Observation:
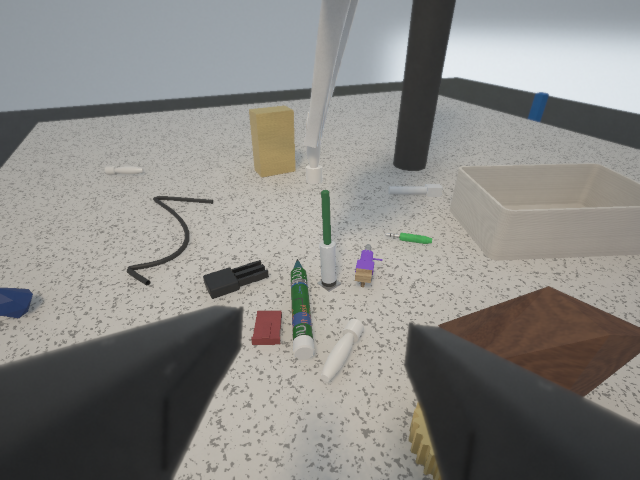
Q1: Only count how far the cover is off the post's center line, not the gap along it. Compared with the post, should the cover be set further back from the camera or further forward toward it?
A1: Further forward
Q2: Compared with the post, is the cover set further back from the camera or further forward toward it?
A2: Further back
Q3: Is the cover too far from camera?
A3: Yes
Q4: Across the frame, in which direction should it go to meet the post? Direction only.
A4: right
